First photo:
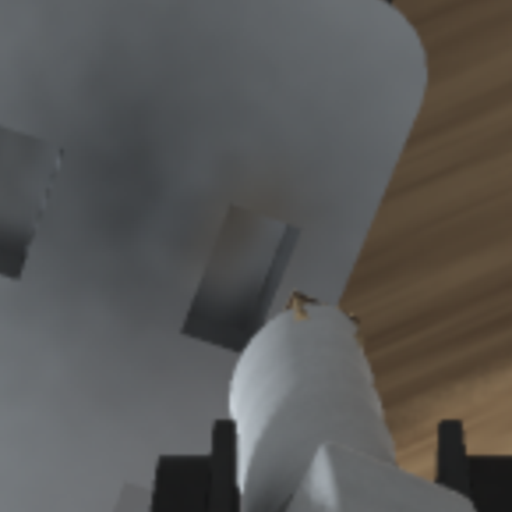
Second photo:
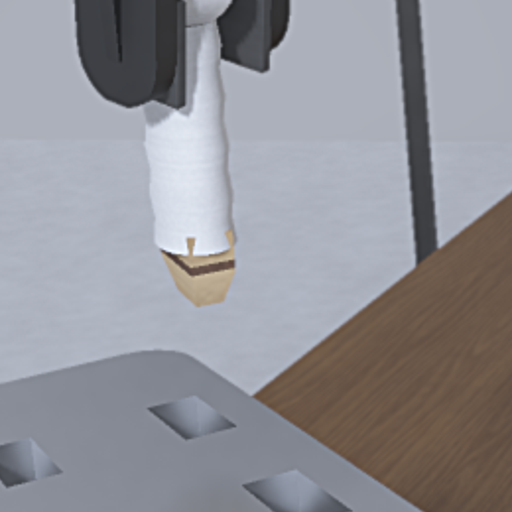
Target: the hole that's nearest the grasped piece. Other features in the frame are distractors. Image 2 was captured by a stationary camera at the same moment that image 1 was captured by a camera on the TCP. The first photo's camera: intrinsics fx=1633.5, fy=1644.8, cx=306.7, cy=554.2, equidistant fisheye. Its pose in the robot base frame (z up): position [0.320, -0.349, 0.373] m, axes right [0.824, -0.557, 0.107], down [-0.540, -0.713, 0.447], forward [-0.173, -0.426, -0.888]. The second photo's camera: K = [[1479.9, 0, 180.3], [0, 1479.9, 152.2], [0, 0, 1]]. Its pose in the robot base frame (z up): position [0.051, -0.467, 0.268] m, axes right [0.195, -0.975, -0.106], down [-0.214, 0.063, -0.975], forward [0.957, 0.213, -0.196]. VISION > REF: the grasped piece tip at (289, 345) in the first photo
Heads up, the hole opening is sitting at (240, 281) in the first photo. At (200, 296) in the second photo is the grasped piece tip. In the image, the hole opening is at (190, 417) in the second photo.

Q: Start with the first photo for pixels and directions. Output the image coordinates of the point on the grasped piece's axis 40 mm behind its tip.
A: (321, 501)
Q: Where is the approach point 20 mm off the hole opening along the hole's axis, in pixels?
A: (252, 331)
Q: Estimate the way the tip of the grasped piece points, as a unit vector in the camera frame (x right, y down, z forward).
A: [-0.09, -0.49, 0.87]
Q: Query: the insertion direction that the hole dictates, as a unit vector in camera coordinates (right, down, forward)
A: [-0.11, -0.45, 0.89]
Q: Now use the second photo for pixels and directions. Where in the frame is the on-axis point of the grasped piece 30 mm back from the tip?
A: (185, 132)
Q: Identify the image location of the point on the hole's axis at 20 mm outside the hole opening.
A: (179, 310)
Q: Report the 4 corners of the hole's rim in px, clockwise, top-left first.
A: (146, 408), (195, 395), (237, 426), (185, 440)
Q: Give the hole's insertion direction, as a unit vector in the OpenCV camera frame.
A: [0.11, 0.97, 0.20]
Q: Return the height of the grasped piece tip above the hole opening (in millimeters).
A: 22 mm
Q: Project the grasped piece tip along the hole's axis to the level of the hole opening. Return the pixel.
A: (212, 410)
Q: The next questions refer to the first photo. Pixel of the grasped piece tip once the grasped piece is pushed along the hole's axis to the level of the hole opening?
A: (273, 290)
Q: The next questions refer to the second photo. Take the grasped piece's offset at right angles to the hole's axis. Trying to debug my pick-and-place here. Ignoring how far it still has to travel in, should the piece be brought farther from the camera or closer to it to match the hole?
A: Closer
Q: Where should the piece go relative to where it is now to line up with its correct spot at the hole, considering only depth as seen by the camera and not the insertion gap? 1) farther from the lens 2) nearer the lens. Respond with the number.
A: 2
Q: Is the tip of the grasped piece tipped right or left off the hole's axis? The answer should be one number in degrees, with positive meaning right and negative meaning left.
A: -1
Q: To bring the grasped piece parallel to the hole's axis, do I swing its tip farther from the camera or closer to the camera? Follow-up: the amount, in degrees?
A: closer, 3 deg
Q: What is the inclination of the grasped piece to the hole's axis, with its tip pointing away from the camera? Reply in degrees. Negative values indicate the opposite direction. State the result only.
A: 3
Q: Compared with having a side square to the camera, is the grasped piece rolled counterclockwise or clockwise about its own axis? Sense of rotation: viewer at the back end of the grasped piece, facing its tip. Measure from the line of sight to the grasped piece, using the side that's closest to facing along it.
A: counterclockwise
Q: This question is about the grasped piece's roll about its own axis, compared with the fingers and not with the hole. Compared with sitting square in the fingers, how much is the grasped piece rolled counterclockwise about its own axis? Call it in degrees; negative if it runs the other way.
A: -26
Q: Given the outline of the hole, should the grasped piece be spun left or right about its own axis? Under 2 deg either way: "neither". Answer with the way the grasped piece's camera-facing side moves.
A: right
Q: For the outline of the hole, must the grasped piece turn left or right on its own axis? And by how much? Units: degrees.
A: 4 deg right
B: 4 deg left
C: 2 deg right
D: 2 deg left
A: A
